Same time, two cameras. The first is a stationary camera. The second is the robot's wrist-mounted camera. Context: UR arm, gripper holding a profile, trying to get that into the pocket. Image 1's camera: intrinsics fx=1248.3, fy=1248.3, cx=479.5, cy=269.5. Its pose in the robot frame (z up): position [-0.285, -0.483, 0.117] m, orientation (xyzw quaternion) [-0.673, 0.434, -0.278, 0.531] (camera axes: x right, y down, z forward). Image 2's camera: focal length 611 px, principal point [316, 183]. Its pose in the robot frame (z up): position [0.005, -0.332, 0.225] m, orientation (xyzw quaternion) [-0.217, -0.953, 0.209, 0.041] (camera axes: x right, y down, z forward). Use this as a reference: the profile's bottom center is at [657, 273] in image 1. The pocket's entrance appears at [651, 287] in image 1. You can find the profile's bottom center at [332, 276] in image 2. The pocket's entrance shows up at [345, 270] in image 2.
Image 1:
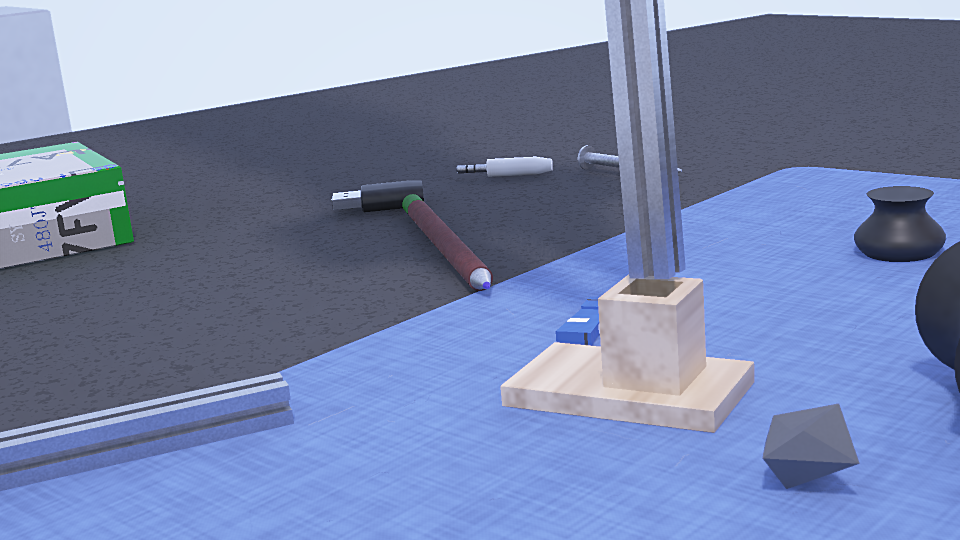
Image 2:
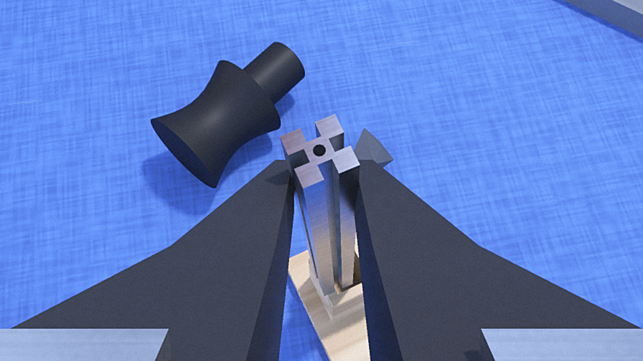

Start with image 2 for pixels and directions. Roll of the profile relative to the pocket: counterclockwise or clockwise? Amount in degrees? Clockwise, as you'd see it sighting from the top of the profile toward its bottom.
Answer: Clockwise, 3 degrees

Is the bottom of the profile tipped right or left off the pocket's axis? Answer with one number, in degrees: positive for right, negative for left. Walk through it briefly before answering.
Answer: Bottom at [332, 276]
50 mm back along its center line: [328, 238]
If it were straight, that would be at [334, 221]
The difference has a component of 4.8 px left
At about 3.96 px/mm, that's 4.8 / 3.96 = 1.2 mm
Its top leans asin(1.2 / 50) = 1° that way, so its bottom points right
Final answer: 1

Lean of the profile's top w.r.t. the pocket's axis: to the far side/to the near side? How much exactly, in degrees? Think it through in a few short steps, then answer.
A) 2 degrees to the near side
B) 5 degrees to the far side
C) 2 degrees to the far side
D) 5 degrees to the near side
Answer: If it were straight, the profile would be seen about 16° from end-on
It's seen about 11° from end-on
Its top leans 16 - 11 = 5° to the near side, so its bottom points to the far side
Final answer: D

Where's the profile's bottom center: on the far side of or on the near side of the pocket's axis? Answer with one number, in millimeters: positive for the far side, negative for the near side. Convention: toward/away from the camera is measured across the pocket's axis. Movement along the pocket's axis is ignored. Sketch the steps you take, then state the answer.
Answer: Image 2: bottom at [332, 276], pocket at [345, 270]
Image 1: bottom at [657, 273], pocket at [651, 287]
Let g be the gap along the axis, d the offset away from image 2's camera, and s the offset to the right in image 2
s ≈ -4.3 mm
In image 2 it looks -2.2 mm out along the axis: 0.28 g + 0.96 d + 0.04 s = -2.2
In image 1 it looks 3.2 mm out along the axis: 0.95 g - 0.24 d - 0.19 s = 3.2
Solving: g = 1.8 mm, d = -2.6 mm
Final answer: -2.6

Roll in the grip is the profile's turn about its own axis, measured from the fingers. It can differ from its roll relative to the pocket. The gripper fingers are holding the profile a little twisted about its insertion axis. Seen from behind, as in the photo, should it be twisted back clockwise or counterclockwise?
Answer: Clockwise

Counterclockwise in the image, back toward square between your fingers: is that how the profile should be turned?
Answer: No

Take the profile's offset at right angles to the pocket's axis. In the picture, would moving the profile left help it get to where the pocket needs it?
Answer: No
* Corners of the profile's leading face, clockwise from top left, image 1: [629, 278], [646, 268], [685, 269], [669, 278]
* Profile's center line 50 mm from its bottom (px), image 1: [639, 59]
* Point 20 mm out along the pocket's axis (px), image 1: [646, 203]
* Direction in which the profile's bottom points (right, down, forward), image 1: [0.11, 0.97, 0.20]
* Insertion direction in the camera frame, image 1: [0.09, 0.96, 0.28]
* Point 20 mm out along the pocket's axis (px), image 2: [347, 252]
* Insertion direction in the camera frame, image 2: [0.01, 0.42, 0.91]
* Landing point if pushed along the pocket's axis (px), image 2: [332, 277]
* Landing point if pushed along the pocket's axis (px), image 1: [658, 281]

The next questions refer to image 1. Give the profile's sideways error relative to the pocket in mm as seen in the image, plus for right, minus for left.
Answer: +1.7 mm

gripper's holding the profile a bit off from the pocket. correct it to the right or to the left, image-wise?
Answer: to the left

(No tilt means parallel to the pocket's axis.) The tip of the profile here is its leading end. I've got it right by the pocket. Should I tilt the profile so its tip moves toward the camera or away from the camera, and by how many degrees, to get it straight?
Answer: Tip away from the camera, 5°
